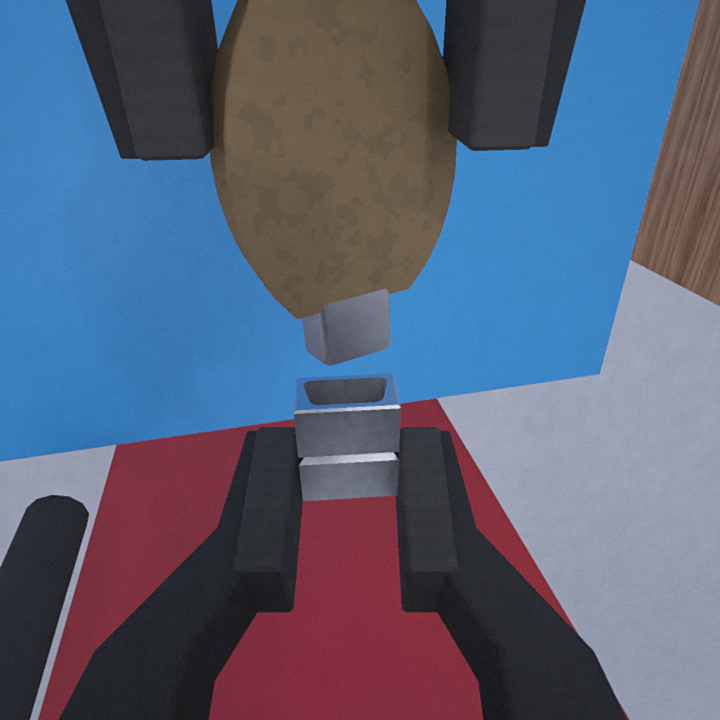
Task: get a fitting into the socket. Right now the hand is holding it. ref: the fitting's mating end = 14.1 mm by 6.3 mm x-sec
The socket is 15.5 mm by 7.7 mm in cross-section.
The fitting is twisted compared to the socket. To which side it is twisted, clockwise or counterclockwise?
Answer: Counterclockwise
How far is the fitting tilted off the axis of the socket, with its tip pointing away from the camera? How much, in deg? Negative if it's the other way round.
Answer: 1
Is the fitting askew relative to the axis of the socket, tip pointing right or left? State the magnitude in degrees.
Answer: Right, 2 degrees
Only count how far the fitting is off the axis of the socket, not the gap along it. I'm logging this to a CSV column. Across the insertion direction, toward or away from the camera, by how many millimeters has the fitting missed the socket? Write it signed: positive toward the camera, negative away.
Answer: 3
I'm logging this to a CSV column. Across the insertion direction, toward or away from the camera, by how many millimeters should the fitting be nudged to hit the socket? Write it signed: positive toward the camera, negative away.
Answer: -3
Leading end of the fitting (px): (351, 348)
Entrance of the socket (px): (346, 390)
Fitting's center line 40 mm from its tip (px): (331, 69)
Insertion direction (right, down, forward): [0.02, 0.84, 0.54]
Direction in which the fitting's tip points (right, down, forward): [0.05, 0.83, 0.56]
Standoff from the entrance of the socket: 11 mm
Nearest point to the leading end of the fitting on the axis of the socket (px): (344, 338)
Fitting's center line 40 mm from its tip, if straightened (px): (344, 68)
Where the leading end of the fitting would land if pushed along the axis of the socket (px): (353, 402)
